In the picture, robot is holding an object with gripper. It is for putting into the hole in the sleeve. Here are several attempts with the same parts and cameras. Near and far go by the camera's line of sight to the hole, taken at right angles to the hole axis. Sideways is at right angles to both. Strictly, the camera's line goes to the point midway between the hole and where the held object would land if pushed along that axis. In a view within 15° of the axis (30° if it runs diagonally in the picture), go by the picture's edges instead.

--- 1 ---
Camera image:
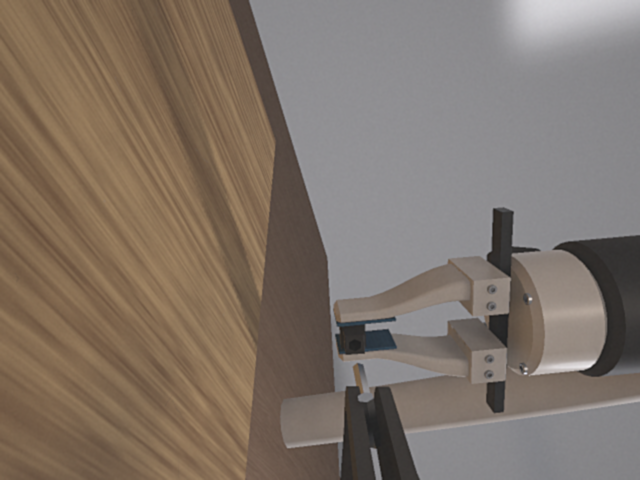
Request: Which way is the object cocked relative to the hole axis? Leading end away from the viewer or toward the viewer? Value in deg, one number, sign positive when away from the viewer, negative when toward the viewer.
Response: 1.4

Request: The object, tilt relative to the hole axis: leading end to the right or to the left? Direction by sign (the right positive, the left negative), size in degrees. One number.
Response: -0.9
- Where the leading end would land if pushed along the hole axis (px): (355,351)
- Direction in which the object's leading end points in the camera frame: [-0.03, -0.24, 0.97]

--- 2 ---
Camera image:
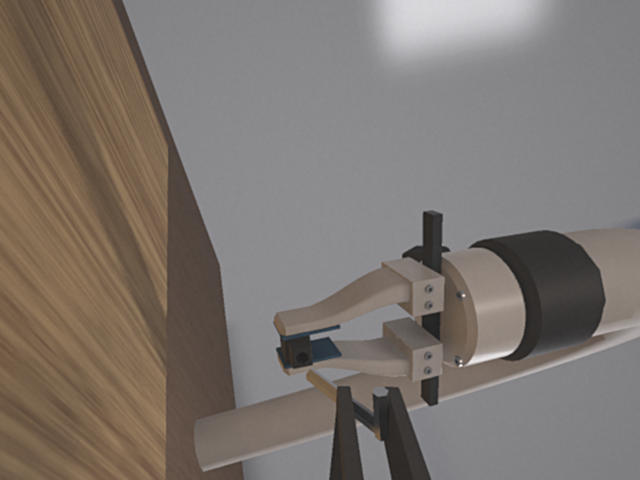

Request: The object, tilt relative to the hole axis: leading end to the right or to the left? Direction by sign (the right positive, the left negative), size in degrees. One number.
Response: -19.3
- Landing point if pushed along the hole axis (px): (303,360)
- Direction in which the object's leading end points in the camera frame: [-0.58, -0.19, 0.79]

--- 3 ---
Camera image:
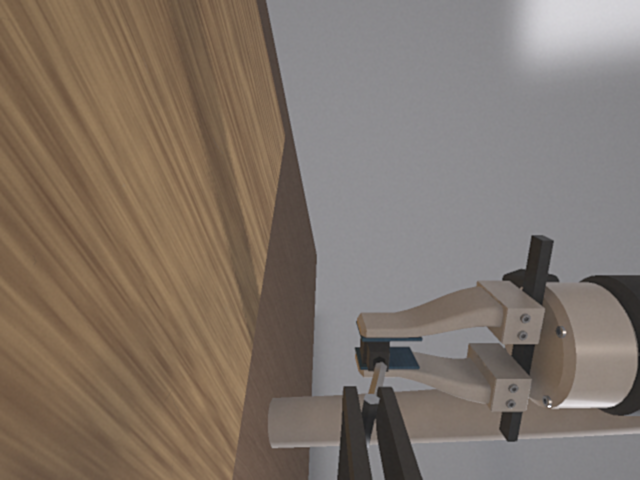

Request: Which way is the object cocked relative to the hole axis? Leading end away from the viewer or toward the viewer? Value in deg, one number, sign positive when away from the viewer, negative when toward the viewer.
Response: 4.5

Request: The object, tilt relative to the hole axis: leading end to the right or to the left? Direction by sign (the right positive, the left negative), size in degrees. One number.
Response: 15.4
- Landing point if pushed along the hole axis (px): (378,358)
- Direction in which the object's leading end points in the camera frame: [0.26, -0.26, 0.93]

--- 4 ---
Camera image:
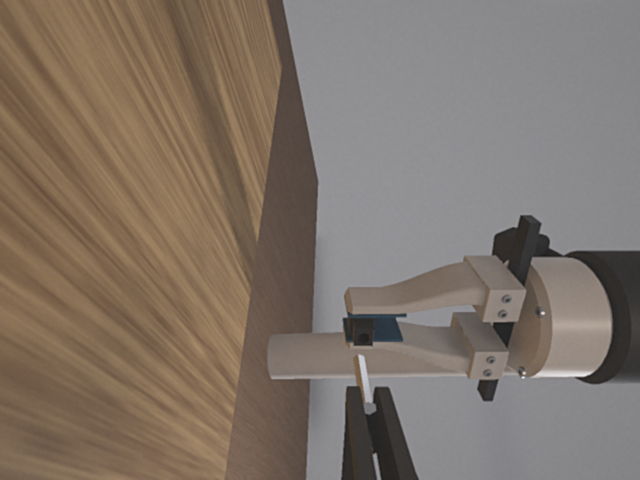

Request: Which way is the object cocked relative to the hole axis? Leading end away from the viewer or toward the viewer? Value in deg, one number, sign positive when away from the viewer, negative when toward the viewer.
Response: 2.5

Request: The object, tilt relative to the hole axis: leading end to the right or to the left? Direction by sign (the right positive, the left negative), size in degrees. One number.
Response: -0.9
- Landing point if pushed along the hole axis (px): (355,333)
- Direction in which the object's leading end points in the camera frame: [-0.02, -0.40, 0.92]

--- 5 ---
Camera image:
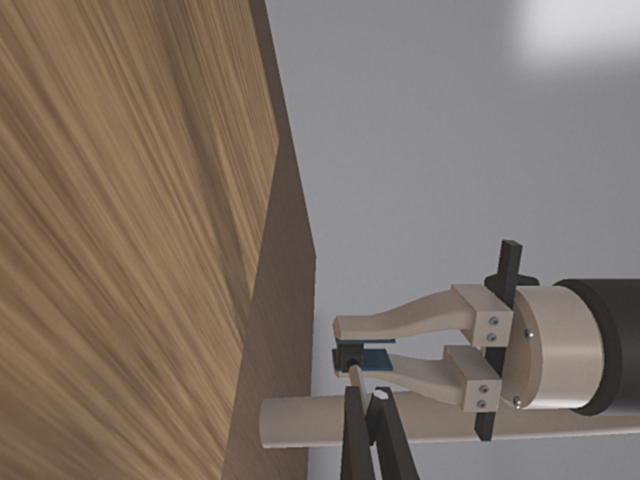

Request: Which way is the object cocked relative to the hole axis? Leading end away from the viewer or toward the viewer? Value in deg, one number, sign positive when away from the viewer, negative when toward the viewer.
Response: 4.2

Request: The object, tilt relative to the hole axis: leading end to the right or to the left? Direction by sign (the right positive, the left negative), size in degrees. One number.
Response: -1.4
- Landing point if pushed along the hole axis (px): (352,356)
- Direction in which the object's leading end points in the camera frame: [-0.03, -0.20, 0.98]
